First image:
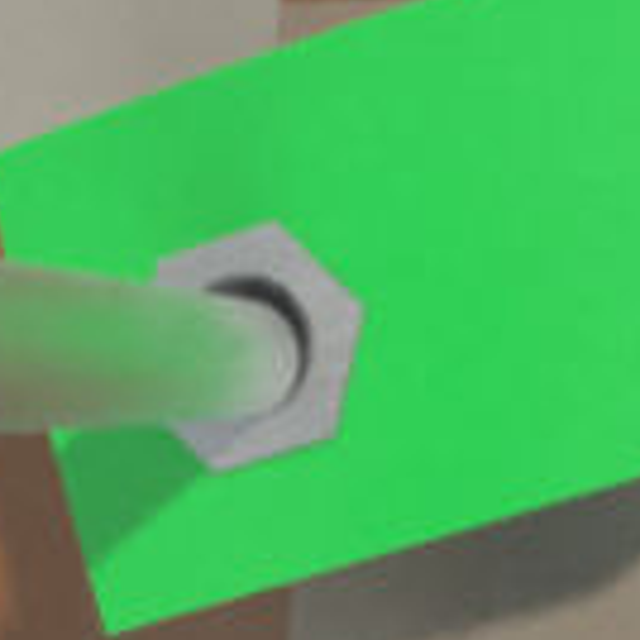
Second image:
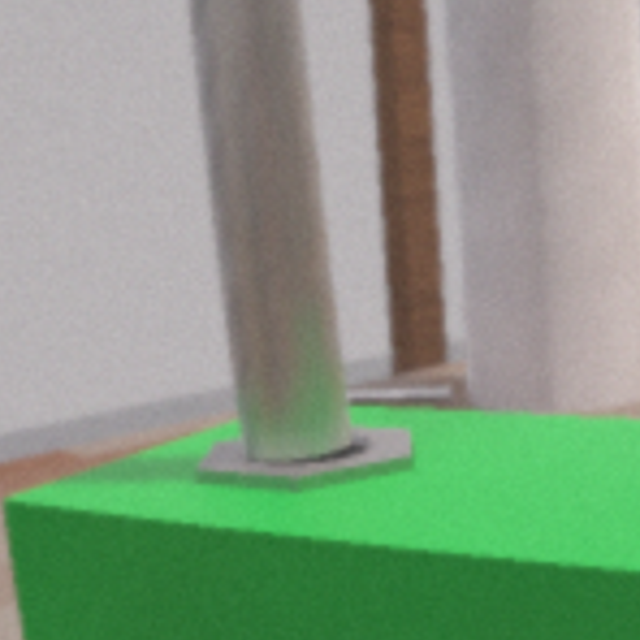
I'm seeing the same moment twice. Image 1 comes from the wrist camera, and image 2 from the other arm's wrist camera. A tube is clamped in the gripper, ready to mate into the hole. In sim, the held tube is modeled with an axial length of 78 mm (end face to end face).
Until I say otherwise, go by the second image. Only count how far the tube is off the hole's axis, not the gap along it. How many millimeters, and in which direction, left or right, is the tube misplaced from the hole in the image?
1 mm, left

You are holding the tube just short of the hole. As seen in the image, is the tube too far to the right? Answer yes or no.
No

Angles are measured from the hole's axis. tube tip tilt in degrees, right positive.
3

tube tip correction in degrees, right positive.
-3

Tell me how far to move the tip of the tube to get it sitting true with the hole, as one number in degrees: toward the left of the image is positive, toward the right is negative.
3°

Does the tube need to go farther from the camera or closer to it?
Farther from the camera, by 1 mm.

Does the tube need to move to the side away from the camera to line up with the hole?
Yes

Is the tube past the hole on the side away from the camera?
No
